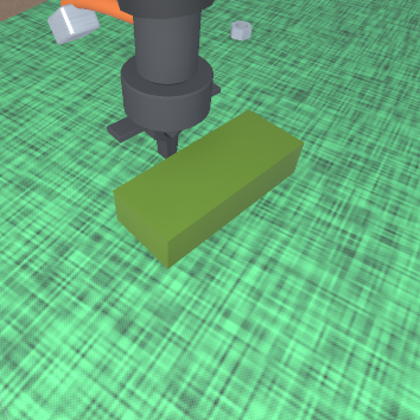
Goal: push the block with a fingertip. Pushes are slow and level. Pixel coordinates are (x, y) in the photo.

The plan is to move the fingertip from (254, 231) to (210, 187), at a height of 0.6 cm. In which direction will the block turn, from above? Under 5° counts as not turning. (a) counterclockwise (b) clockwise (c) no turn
c
